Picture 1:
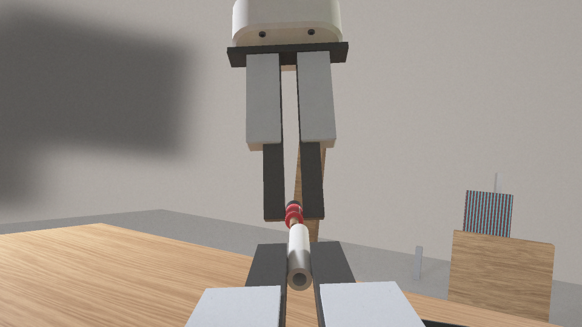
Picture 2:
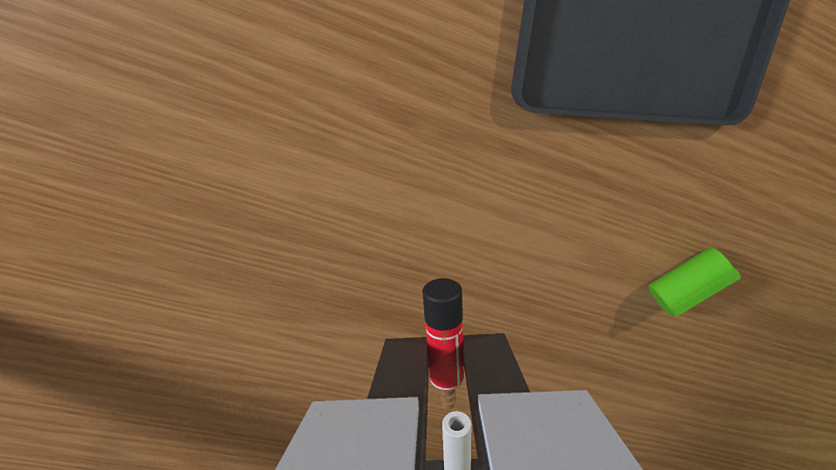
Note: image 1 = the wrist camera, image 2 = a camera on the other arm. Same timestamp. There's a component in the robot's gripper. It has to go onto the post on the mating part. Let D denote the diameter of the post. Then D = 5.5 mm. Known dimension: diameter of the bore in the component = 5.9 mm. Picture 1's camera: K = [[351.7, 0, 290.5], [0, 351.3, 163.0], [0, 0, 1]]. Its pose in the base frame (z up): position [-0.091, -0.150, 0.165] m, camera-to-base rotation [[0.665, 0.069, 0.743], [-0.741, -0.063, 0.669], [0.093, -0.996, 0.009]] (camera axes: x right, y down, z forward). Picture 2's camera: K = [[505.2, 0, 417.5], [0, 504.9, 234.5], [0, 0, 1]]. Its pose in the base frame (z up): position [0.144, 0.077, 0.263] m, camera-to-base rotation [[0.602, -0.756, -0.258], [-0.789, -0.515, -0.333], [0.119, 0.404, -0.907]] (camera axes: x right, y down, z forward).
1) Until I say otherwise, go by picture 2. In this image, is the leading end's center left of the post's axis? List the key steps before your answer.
Leading end at [456, 423], post at [448, 404]
Gap along the axis ≈ 10.1 mm
Pushed straight on, it lands at [455, 403]
Its miss has a component of 7.5 px right
Scale that way ≈ 2.92 px/mm
Offset = 7.5 / 2.92 = 2.6 mm
Answer: no

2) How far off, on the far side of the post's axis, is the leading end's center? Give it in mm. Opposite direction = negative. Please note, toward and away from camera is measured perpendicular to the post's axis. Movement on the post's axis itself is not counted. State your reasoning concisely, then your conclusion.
Picture 2: leading end at [456, 423], post at [448, 404]
Picture 1: leading end at [299, 232], post at [294, 226]
Let g be the gap along the axis, d the offset away from picture 2's camera, and s the offset to the right in picture 2
s ≈ 2.6 mm
In picture 2 it looks 6.4 mm out along the axis: 0.66 g - 0.75 d + 0.01 s = 6.4
In picture 1 it looks 3.0 mm out along the axis: 0.26 g + 0.96 d - 0.05 s = 3.0
Solving: g = 10.2 mm, d = 0.5 mm
Answer: 0.5

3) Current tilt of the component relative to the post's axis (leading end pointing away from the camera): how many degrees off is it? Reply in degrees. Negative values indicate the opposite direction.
-6
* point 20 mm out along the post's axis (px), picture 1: [294, 237]
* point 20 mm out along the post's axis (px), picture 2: [450, 442]
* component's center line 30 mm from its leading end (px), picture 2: [457, 468]
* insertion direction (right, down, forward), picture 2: [-0.07, -0.86, -0.50]
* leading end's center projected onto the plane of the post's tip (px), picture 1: [298, 227]

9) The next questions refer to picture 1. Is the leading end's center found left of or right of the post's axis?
right
